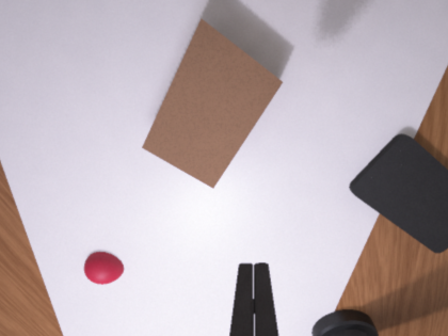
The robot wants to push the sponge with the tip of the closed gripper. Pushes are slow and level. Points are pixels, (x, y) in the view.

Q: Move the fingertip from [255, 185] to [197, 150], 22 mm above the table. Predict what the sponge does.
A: It slides, and turns clockwise by about 25° (seen from above).
